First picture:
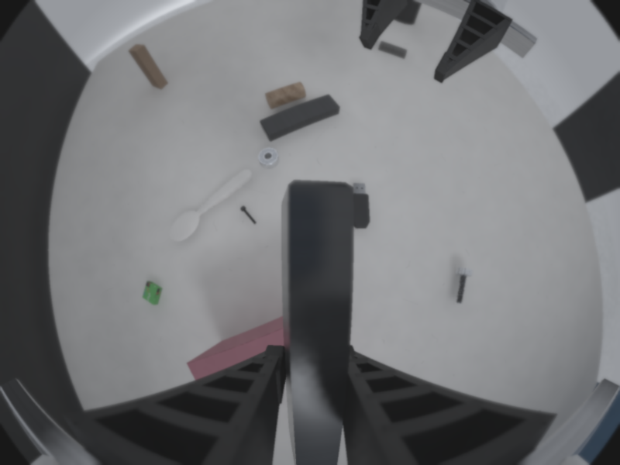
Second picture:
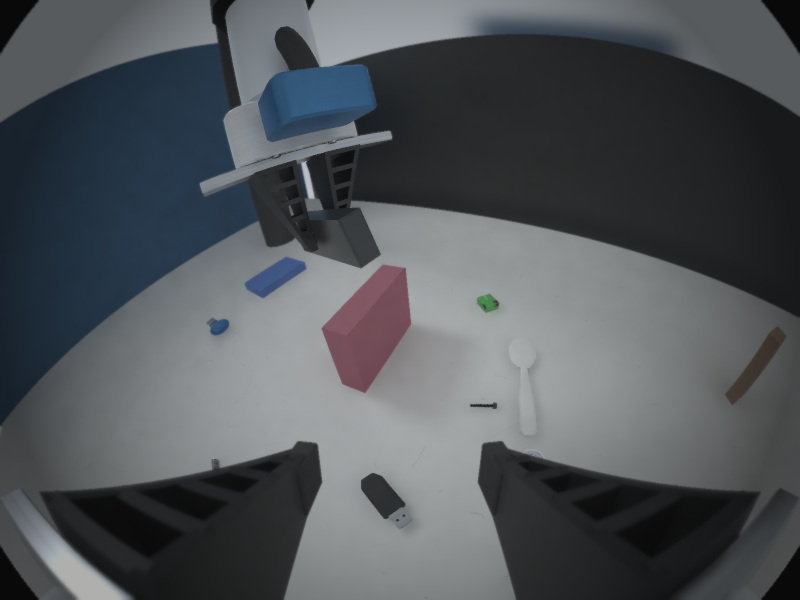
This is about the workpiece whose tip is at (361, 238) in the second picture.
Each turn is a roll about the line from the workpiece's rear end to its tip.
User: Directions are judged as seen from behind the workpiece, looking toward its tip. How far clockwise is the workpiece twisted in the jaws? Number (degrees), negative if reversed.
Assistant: 9.9
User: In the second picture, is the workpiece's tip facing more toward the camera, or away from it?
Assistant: Toward
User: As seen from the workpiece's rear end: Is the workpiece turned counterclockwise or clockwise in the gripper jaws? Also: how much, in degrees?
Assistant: Clockwise, 9.9 deg
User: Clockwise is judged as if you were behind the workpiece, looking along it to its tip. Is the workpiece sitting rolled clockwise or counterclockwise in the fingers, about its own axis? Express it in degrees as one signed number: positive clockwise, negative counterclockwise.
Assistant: 9.9
